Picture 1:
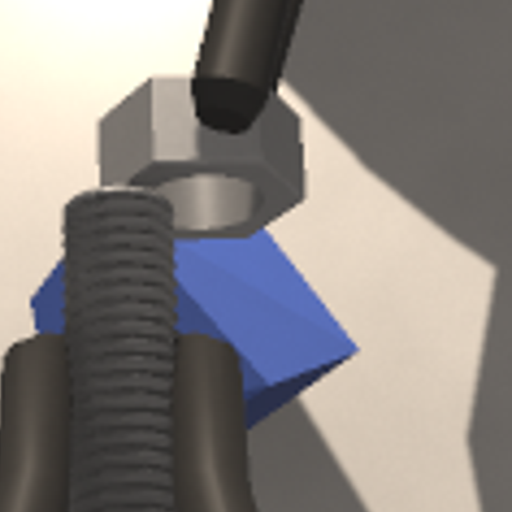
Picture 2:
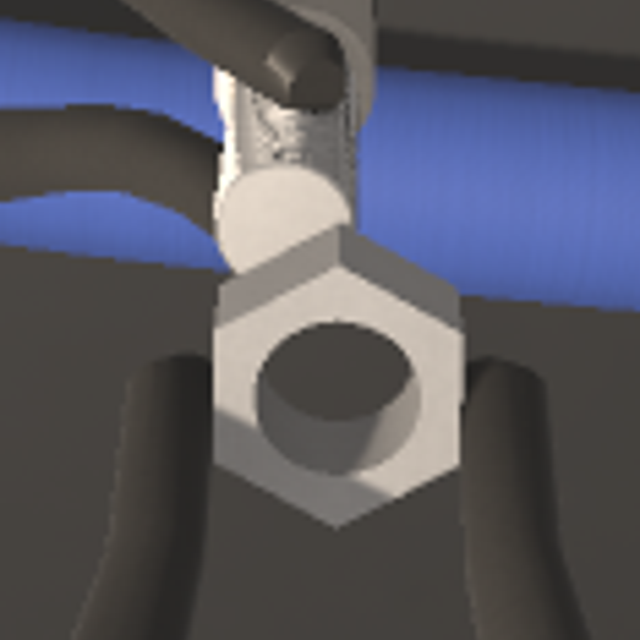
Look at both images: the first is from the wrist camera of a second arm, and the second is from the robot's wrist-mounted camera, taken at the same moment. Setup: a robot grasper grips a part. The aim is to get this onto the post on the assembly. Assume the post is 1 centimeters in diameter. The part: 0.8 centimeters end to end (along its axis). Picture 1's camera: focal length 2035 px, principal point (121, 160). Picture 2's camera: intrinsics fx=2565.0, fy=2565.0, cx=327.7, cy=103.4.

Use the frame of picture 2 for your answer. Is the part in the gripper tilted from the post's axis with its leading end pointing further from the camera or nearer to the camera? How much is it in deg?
0°
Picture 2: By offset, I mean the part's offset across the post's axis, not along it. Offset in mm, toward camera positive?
-7.6 mm
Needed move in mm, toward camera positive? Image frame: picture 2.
7.6 mm
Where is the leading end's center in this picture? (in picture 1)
(203, 203)
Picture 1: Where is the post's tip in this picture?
(117, 208)
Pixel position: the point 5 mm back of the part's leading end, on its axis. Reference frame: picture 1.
(201, 153)
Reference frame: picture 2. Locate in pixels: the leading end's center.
(338, 348)
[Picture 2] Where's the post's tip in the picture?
(285, 229)
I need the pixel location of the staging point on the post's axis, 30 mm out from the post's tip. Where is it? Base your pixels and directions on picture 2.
(272, 413)
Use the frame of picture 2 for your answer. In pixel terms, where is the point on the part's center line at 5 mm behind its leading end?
(337, 377)
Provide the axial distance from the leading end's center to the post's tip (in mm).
2.2
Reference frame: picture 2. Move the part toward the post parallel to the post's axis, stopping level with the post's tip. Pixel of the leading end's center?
(338, 335)
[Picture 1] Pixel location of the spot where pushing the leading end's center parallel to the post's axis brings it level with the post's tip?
(204, 225)
